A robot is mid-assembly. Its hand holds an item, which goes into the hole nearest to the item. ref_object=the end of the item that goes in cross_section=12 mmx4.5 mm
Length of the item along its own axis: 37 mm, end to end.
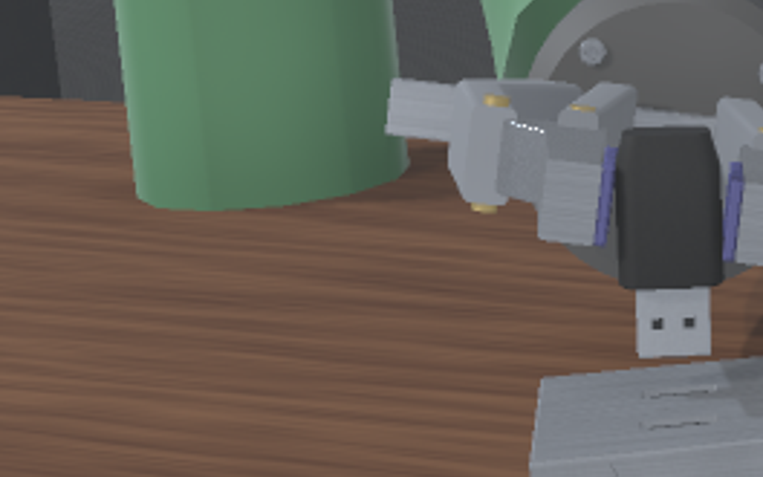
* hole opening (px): [678, 391]
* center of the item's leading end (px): [674, 353]
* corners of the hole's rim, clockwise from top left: [640, 390], [716, 383], [717, 391], [639, 398]
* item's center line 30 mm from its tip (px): [667, 175]
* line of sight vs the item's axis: 76°
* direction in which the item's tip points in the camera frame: [0.02, 0.98, 0.20]

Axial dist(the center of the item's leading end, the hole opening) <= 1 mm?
no
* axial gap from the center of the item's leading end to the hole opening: 6.3 mm
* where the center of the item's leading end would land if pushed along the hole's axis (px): [678, 390]
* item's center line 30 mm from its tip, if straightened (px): [657, 176]

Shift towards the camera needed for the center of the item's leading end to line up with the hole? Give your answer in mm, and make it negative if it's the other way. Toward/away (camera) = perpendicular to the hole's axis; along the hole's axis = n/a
0.1

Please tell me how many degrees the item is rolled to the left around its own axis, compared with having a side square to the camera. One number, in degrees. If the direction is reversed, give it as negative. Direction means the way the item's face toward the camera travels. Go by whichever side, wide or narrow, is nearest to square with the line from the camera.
1

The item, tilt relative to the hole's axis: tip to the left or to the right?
left
